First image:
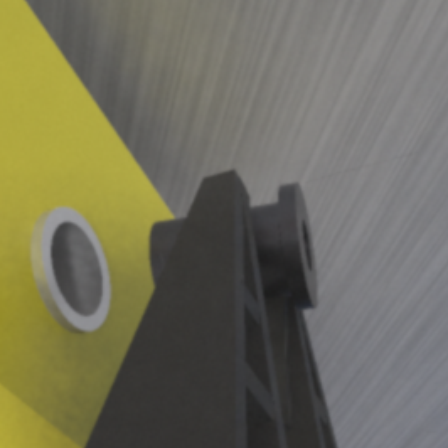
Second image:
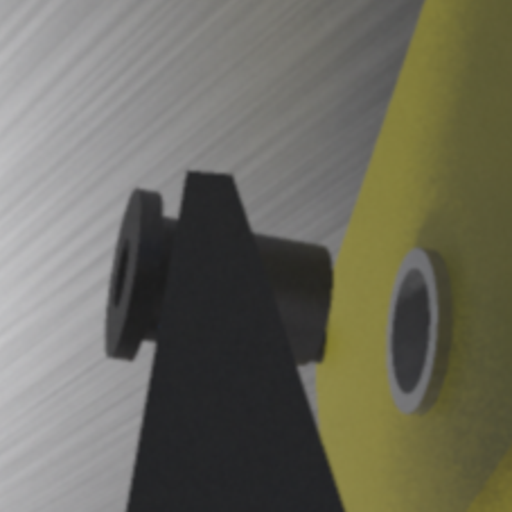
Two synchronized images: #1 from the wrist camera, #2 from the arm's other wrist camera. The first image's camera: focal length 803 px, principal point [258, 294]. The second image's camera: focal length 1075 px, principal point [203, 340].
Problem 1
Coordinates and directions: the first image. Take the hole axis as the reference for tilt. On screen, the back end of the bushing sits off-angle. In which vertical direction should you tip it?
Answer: Up

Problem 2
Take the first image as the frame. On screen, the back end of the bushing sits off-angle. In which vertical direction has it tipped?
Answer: Down

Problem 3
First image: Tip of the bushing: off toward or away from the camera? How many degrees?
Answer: Toward, 6.5°

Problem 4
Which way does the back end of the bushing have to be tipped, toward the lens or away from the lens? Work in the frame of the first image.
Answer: Toward the lens

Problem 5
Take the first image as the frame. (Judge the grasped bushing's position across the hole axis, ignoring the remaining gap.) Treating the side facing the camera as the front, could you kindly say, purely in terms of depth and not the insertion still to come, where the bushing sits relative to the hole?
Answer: Behind it

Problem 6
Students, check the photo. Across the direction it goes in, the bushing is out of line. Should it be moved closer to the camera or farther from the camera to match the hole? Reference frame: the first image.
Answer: Closer
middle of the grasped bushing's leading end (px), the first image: [163, 266]
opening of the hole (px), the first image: [78, 268]
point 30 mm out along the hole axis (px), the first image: [310, 211]
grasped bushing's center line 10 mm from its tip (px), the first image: [243, 254]
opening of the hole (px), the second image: [409, 331]
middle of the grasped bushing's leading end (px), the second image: [311, 305]
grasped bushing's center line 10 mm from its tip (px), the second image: [206, 287]
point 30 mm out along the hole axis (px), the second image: [93, 310]
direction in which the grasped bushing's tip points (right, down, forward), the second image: [0.96, 0.15, 0.21]
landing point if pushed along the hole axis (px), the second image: [419, 313]
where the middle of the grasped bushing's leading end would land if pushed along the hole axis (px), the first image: [90, 284]
